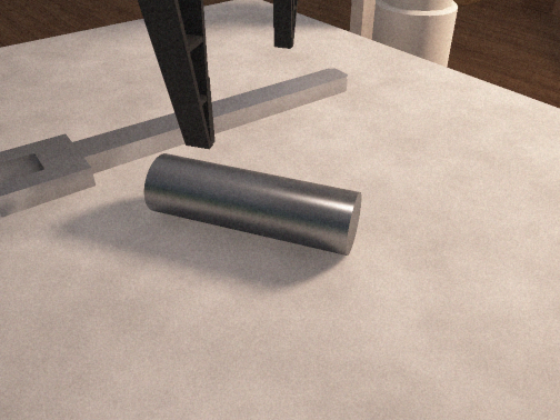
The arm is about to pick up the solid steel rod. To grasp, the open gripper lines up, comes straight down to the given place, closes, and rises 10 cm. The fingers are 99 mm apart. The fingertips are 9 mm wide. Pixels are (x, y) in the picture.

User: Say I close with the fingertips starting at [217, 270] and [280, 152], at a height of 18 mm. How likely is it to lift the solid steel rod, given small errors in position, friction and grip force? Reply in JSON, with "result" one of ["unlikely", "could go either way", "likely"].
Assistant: {"result": "could go either way"}
